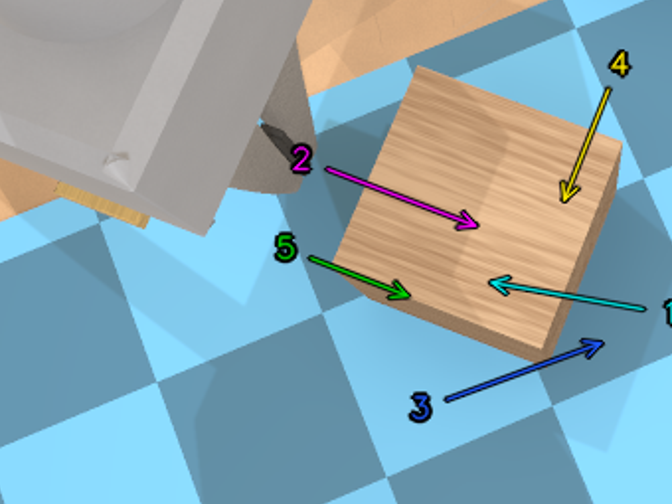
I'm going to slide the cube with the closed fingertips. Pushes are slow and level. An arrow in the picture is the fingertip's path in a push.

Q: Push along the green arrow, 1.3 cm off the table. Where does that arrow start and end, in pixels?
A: From (310, 258) to (407, 295)

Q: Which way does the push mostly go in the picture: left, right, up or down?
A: right

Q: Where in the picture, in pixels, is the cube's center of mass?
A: (486, 226)

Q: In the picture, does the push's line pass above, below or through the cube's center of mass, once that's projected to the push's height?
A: Below it

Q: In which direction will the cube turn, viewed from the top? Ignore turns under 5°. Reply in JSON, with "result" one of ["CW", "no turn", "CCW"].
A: {"result": "CCW"}
